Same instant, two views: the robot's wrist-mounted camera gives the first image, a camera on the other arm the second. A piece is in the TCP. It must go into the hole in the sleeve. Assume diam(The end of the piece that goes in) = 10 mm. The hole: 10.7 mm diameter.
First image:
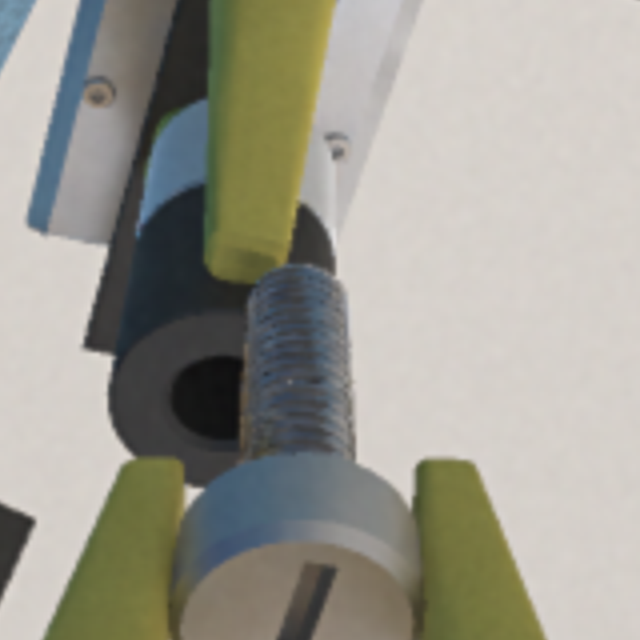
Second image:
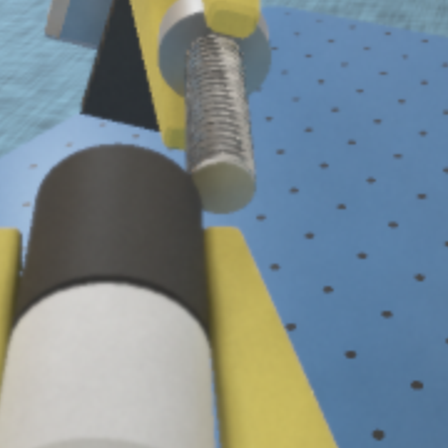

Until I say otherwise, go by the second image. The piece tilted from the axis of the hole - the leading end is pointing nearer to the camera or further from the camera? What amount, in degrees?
0°
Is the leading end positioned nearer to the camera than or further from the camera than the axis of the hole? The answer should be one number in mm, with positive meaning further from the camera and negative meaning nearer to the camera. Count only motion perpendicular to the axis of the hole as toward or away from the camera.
-3.4
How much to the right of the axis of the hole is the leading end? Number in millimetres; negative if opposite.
+14.1
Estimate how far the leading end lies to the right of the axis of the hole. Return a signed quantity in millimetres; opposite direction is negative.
+14.1
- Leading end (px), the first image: [298, 303]
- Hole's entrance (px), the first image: [223, 404]
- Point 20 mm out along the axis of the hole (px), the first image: [210, 558]
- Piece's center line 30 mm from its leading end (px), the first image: [297, 533]
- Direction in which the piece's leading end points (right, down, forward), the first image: [-0.06, -0.39, 0.92]
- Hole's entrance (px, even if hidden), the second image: [118, 209]
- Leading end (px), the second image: [221, 188]
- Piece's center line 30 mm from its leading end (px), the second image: [214, 64]
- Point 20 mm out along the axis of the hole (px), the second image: [124, 120]
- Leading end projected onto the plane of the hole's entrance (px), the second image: [221, 189]
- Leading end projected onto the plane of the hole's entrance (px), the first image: [298, 302]
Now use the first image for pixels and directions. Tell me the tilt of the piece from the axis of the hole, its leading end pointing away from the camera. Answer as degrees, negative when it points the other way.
+1
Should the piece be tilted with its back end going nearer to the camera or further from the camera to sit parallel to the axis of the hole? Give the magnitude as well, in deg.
Further, 1°
